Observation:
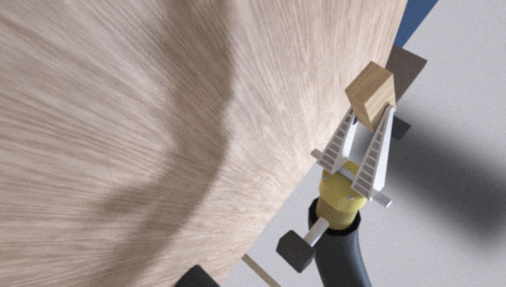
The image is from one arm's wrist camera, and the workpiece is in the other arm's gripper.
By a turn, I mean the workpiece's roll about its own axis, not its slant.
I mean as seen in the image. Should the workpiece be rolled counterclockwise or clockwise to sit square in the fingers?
Counterclockwise
